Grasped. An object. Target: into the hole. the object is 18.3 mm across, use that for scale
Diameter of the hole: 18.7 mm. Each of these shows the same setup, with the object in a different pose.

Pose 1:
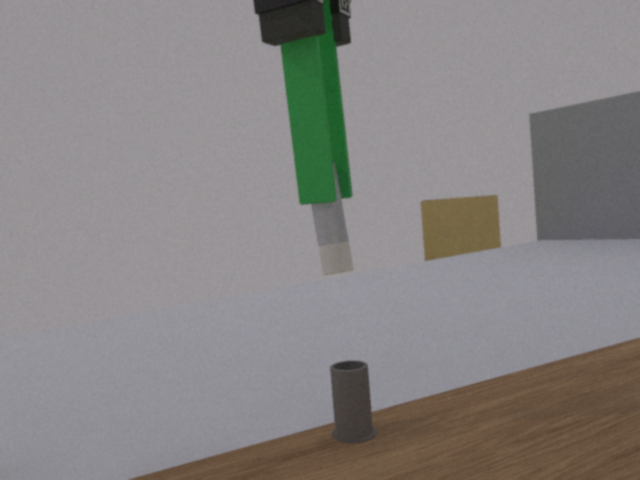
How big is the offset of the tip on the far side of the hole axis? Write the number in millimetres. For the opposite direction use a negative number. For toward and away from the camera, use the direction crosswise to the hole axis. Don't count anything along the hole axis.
-0.7
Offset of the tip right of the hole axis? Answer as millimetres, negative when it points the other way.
-1.6
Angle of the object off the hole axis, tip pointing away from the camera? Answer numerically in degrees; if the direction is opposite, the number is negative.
-7
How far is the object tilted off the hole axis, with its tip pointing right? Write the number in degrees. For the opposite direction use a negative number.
+5
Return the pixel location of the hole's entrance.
[348, 365]

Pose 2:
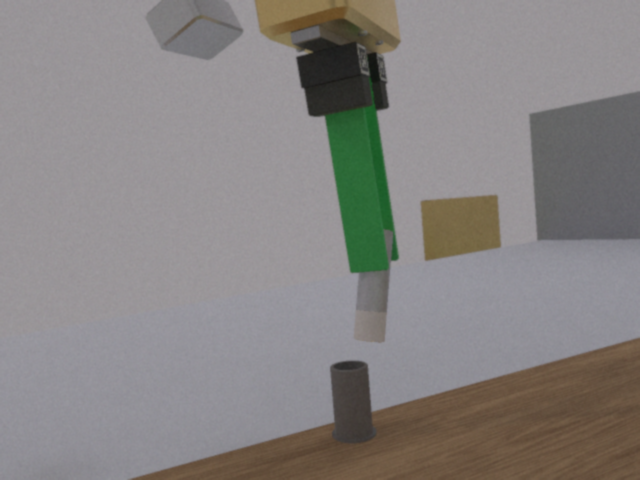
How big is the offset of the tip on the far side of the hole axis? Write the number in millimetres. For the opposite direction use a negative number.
-2.9
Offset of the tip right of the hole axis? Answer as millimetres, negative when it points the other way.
+12.9
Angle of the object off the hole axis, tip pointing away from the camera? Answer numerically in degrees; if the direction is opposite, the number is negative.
-9
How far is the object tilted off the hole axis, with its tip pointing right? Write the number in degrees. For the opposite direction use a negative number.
-9
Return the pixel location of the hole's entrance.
[348, 365]

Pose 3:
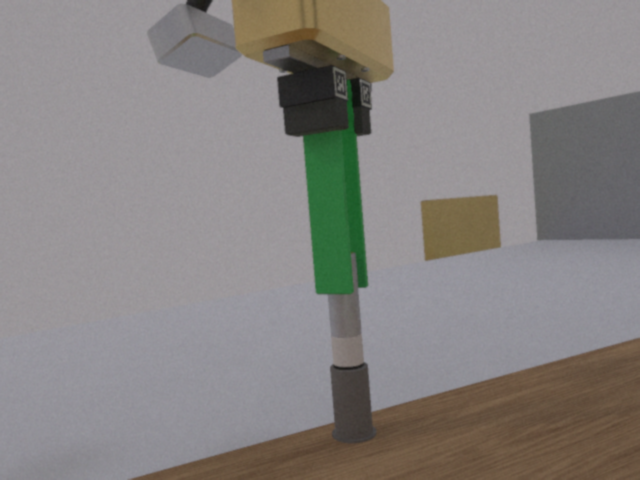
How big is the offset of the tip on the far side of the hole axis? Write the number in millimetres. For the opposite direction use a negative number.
0.0
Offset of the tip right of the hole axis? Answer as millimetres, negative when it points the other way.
0.0
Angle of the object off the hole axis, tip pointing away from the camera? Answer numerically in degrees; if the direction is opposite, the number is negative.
0
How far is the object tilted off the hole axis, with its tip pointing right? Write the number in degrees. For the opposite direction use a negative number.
0
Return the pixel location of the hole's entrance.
[348, 365]

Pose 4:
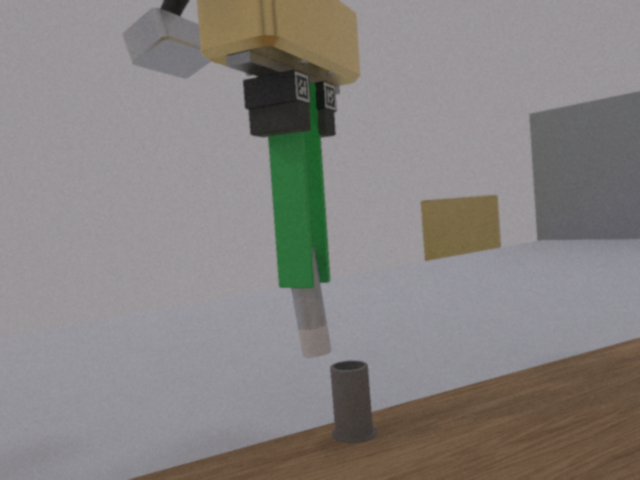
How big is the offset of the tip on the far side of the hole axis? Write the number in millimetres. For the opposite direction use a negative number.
+13.4
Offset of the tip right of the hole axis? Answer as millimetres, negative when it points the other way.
-18.5
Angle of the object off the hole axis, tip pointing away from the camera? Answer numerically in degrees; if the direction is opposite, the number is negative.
-2
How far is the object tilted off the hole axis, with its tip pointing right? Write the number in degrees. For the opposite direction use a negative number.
+5
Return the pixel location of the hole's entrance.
[348, 365]

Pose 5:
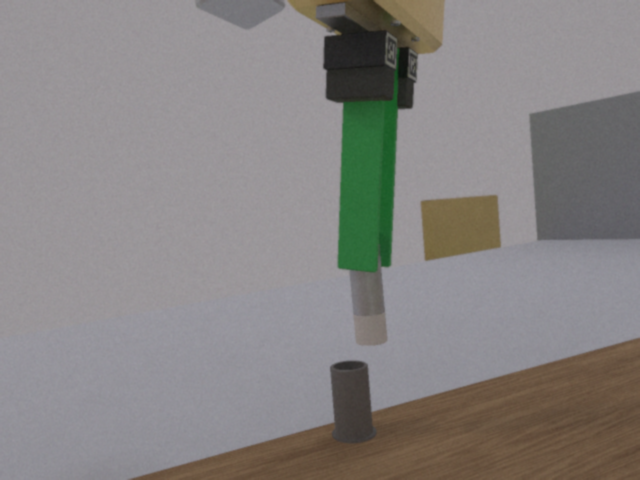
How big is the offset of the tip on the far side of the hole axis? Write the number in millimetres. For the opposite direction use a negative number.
-7.3
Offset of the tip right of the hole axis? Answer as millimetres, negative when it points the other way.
+14.4
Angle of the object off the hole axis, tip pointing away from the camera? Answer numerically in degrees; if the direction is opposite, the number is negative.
+2
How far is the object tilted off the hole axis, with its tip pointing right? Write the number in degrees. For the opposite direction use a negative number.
+1
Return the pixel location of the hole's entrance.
[348, 365]

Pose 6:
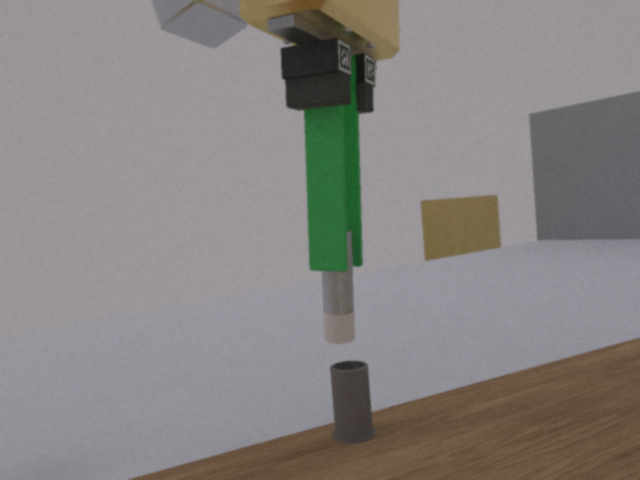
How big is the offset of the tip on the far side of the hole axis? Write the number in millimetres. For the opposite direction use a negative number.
+2.2
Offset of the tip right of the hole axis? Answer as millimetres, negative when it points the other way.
-4.2
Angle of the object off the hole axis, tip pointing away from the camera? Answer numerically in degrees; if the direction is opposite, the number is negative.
+4
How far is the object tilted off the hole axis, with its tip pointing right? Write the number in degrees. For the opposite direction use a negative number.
-3
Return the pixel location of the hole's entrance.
[348, 365]
